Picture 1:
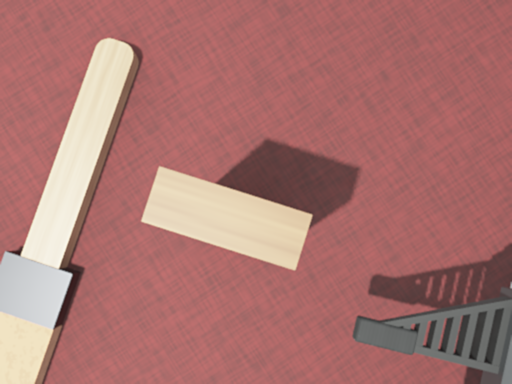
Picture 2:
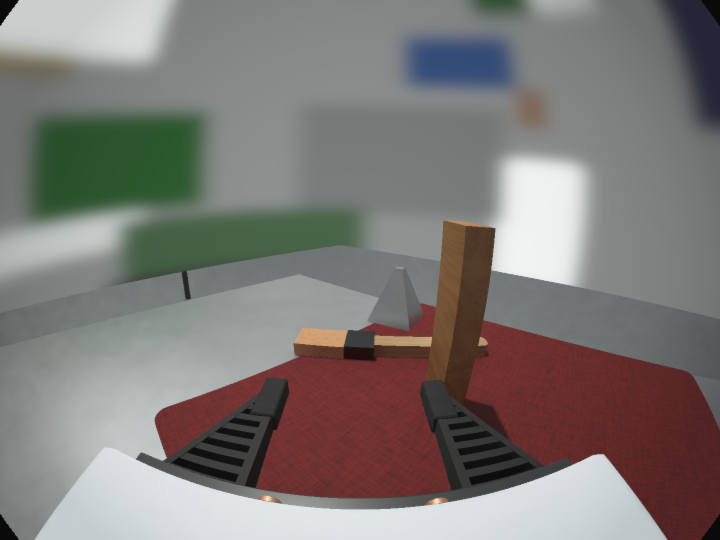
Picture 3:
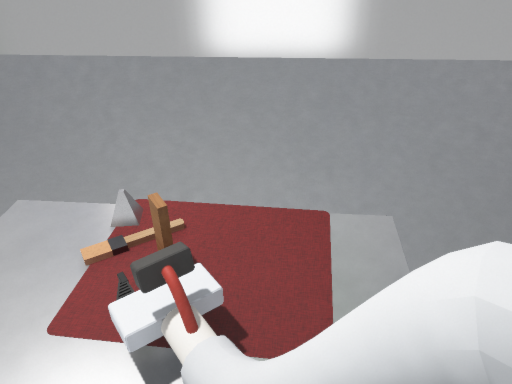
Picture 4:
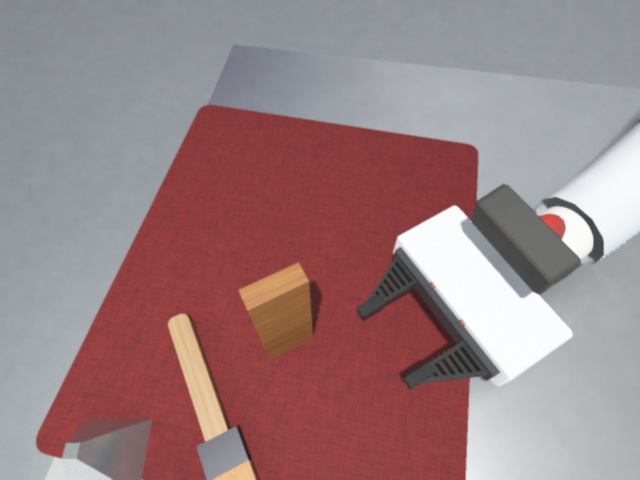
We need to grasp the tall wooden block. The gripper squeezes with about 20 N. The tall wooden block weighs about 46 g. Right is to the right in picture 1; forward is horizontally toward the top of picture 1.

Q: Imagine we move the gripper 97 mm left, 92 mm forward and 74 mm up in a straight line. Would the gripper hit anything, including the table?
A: Yes.
